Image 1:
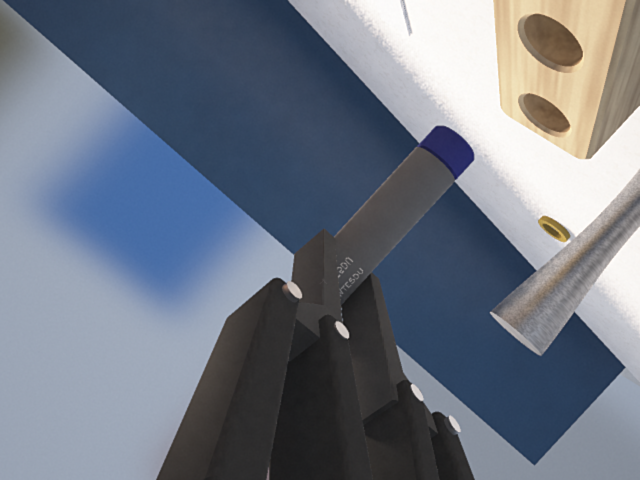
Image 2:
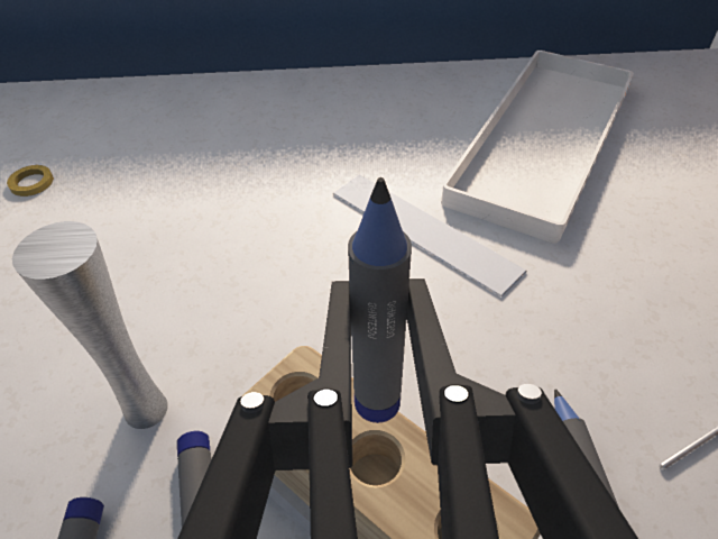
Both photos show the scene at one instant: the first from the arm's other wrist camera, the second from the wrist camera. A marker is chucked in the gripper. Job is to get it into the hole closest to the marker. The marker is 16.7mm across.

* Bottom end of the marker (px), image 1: (456, 141)
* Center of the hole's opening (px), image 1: (549, 44)
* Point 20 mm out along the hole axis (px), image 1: (507, 90)
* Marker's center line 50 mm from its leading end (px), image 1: (351, 255)
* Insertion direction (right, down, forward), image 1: [0.68, -0.74, -0.01]
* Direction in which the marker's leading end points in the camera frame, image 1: [0.68, -0.74, -0.01]
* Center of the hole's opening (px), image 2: (375, 457)
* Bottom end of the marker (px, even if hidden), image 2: (377, 403)
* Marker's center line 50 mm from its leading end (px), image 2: (378, 318)
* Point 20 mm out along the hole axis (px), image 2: (375, 435)
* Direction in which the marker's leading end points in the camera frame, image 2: [0.02, 0.67, 0.74]
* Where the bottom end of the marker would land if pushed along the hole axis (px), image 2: (376, 455)
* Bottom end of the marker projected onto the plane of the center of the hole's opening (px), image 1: (546, 42)
